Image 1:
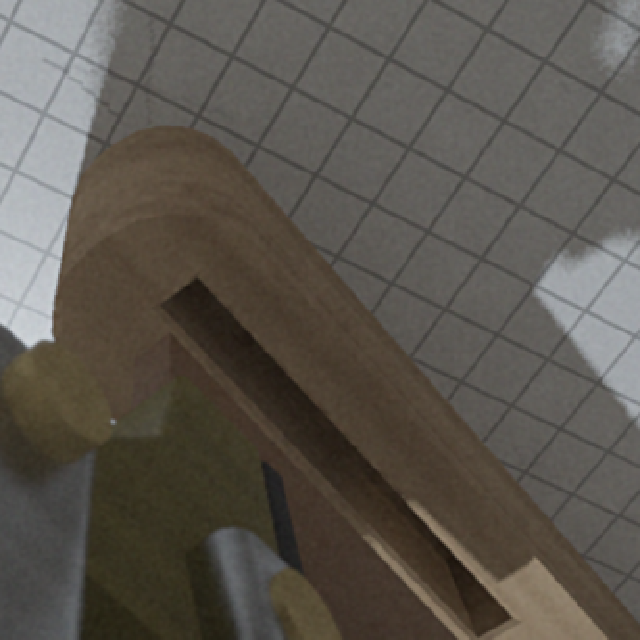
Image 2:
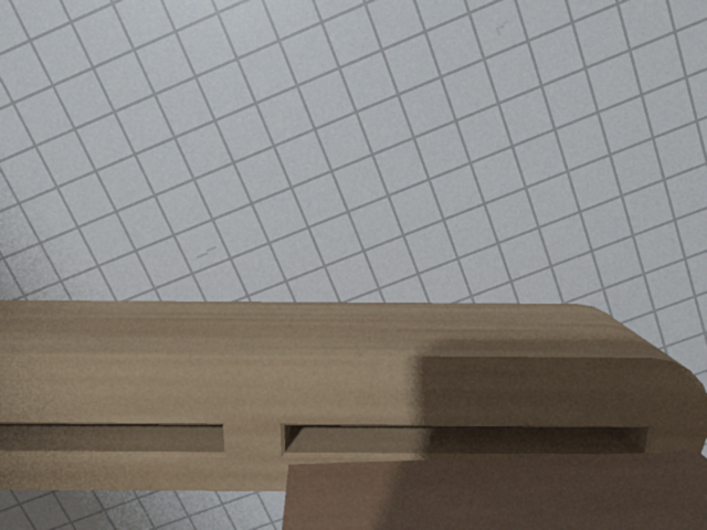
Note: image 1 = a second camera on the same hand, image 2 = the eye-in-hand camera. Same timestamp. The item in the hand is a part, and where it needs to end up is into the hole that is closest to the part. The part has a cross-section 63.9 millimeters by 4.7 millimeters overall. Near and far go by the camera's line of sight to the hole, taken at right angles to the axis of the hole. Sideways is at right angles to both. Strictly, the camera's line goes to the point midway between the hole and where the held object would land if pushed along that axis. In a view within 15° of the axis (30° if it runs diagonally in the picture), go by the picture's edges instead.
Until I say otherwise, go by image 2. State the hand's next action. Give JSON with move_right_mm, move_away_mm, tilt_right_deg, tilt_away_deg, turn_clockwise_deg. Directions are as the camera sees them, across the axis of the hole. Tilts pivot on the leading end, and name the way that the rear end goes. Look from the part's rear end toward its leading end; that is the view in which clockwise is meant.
{"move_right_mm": -2.8, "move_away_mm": 1.3, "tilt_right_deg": -3, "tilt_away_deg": -2, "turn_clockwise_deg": 0}
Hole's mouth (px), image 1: (350, 476)
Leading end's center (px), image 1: (345, 548)
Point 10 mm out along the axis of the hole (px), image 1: (370, 536)
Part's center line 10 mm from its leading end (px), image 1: (364, 619)
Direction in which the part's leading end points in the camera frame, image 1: [0.02, -0.31, 0.95]
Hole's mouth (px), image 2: (466, 441)
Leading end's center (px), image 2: (496, 470)
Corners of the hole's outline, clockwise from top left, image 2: (283, 426), (650, 429), (646, 456), (284, 454)
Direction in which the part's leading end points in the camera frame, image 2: [-0.05, -0.23, 0.97]
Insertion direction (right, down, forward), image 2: [0.00, -0.23, 0.97]
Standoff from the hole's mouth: 11.8 mm
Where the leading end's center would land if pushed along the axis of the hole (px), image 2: (478, 430)
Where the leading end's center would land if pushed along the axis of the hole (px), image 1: (324, 476)
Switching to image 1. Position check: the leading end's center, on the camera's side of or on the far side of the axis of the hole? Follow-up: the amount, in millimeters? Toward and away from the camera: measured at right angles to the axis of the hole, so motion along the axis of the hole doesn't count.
Camera's side, 1.1 mm
